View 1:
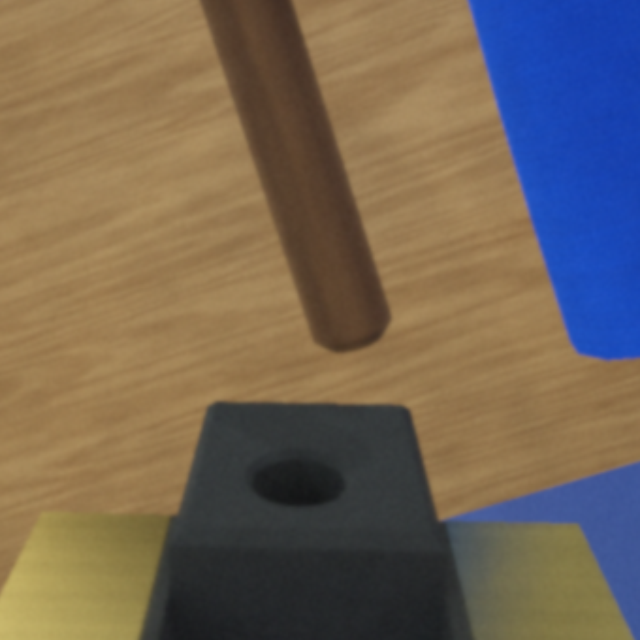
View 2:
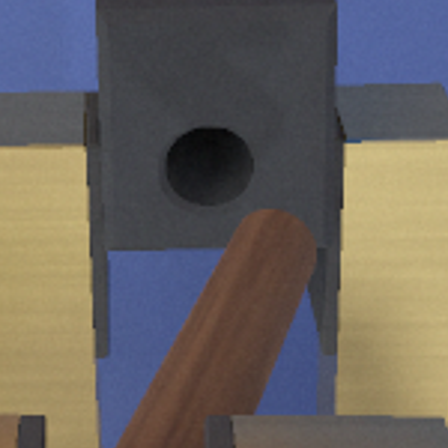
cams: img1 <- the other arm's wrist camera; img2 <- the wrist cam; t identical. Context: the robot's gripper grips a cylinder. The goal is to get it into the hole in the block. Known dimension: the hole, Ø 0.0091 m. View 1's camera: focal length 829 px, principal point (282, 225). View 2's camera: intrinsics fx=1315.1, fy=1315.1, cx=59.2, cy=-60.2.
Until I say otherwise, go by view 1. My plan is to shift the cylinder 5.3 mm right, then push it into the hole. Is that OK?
Not yet. That move goes the wrong way. Tilt the cylinder's tail end 18° right and 4° to the near side, pivoting on its tip. Shift the cylinder 5.3 mm left. Then slide it straight in.
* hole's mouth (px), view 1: (299, 475)
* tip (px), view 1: (356, 341)
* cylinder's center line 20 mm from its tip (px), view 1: (290, 136)
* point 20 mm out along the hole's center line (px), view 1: (300, 280)
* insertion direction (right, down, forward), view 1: [0.00, 0.97, 0.24]
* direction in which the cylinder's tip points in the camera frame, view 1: [0.31, 0.94, 0.15]
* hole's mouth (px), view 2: (209, 170)
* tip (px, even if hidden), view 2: (278, 242)
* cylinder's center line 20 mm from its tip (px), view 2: (225, 351)
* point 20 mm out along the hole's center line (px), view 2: (225, 274)
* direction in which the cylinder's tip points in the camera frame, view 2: [0.36, -0.22, 0.91]
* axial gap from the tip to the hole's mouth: 14.2 mm
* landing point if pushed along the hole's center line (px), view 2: (261, 171)
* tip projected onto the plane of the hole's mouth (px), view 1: (353, 478)

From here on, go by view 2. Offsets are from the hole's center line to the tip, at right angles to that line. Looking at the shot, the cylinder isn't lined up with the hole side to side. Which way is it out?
Right

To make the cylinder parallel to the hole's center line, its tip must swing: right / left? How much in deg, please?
17° left

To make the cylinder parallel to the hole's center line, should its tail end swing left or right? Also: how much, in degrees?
17° right
